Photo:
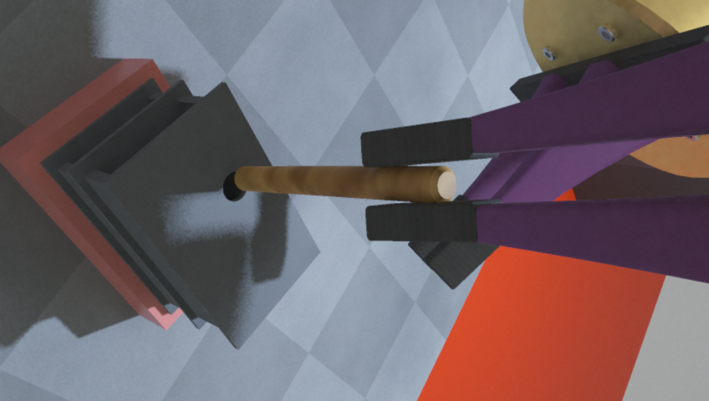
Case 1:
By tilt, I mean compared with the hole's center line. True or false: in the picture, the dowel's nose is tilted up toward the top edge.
False

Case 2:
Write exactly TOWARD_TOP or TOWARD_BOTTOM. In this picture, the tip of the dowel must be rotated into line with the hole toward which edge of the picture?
TOWARD_TOP

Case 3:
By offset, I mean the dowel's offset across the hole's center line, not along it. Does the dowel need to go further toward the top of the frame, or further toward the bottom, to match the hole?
Further toward the bottom

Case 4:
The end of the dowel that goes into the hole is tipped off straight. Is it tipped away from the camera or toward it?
away

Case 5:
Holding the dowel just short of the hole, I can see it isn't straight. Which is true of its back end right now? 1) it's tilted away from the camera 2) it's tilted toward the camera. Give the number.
2

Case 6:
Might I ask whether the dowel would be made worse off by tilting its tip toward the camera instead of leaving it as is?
No
